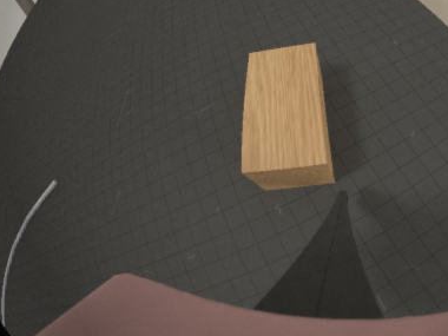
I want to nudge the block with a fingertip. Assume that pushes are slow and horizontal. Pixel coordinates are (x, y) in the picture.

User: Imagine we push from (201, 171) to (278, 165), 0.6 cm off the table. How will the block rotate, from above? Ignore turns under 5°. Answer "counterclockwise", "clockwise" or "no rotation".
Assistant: counterclockwise
